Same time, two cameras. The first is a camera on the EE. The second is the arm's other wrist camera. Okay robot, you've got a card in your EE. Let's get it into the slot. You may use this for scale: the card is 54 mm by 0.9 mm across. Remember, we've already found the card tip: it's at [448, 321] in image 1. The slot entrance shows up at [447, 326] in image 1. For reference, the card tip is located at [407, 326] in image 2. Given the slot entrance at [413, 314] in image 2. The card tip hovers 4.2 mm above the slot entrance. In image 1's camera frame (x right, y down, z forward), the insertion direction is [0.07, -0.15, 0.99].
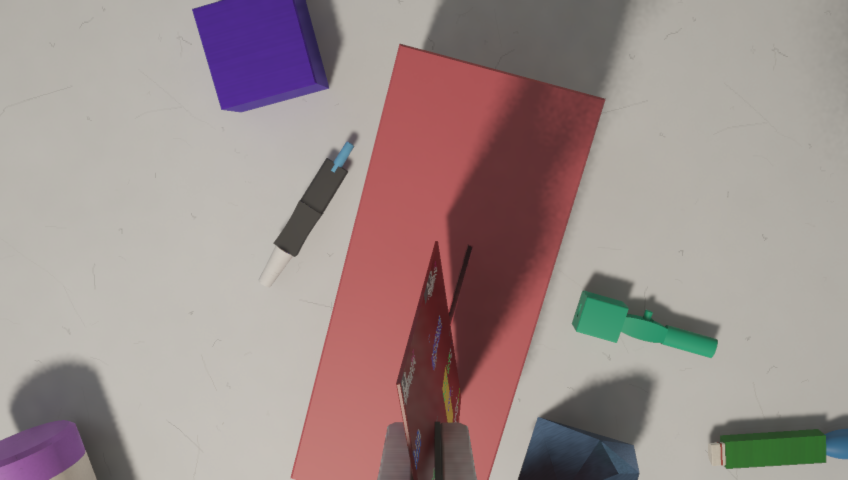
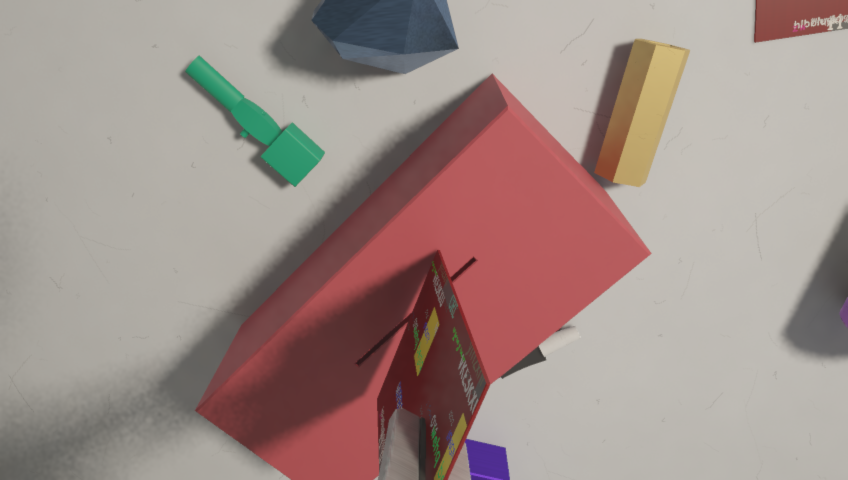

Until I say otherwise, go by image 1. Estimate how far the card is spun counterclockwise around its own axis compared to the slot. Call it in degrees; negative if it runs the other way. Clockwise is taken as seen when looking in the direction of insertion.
23

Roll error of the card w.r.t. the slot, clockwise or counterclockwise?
counterclockwise

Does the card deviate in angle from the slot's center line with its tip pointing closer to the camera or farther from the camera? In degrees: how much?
closer, 9 degrees

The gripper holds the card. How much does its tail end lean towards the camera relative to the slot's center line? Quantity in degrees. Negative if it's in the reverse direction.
-9

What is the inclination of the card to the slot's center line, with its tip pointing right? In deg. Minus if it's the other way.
1

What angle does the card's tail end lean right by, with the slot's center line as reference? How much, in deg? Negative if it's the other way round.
-1

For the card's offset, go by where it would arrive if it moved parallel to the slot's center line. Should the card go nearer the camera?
No

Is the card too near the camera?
Yes

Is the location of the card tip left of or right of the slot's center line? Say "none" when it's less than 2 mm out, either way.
none

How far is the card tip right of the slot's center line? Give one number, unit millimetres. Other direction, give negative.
0.2

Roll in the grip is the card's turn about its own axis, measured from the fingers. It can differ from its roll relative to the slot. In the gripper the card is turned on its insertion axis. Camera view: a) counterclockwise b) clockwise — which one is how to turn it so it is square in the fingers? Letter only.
b

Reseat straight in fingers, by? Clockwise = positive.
+9°
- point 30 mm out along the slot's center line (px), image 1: [444, 356]
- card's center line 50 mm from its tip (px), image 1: [435, 407]
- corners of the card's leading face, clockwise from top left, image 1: [435, 245], [438, 245], [460, 393], [458, 393]
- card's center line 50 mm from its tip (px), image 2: [419, 407]
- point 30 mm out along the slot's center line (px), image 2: [409, 366]
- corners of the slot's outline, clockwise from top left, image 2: [356, 362], [471, 259], [474, 262], [360, 364]
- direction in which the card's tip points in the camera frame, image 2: [-0.09, -0.28, 0.96]
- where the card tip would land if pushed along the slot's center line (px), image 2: [408, 320]
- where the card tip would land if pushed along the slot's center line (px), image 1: [449, 318]

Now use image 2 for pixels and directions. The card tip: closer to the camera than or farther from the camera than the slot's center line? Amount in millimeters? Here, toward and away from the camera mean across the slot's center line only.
farther, 2.3 mm

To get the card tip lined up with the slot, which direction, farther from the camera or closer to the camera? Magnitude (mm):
closer, 2.3 mm

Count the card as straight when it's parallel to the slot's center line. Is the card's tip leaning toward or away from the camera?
It's leaning away from the camera.

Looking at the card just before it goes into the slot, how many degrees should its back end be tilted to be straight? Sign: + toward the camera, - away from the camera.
-7°
